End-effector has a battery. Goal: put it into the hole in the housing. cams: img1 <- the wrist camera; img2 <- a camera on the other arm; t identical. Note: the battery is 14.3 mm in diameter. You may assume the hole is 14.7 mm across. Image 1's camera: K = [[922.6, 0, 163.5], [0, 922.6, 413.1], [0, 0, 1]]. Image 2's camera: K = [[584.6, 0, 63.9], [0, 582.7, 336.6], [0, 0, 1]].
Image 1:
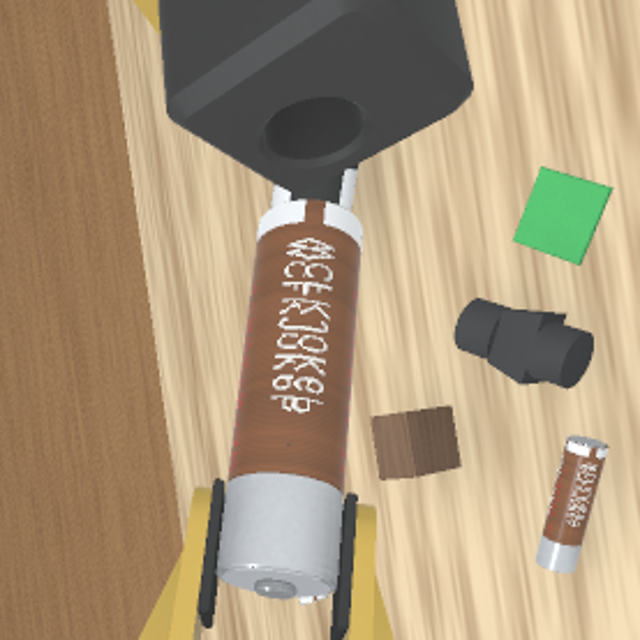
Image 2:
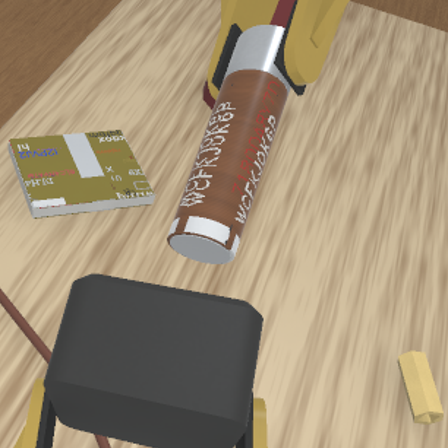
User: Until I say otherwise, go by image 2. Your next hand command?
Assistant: Tilt the battery's rear end 6.7° to the left and 10.0° away from the viewer, pivoting on its tip. Move the battery 1 mm to the left and 3 mm away from the viewer. Then slide it straight in.
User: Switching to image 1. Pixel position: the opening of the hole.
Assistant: [314, 134]
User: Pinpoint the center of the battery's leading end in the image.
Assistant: [310, 228]
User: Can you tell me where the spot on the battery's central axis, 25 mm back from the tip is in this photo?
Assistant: [294, 392]
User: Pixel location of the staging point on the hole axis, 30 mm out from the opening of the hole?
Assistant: [340, 319]
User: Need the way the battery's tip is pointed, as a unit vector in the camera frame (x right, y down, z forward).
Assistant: [0.14, -0.92, 0.38]
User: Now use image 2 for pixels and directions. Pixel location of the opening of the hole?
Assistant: [179, 328]
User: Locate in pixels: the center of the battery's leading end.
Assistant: [199, 250]
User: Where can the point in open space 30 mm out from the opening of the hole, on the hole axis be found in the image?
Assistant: [205, 207]
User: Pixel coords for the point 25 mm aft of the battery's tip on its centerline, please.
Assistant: [235, 145]
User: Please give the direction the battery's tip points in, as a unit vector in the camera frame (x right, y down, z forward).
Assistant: [-0.35, 0.92, -0.17]
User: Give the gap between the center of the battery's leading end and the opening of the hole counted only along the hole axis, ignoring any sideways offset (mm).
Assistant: 17
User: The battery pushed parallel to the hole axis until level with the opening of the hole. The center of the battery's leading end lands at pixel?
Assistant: [184, 322]
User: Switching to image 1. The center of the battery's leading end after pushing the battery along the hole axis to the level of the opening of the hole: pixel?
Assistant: [296, 127]
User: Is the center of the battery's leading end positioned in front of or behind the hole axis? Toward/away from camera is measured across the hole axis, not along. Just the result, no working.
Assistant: in front
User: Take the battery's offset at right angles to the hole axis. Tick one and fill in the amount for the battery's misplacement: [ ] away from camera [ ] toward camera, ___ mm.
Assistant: Toward camera, 3 mm
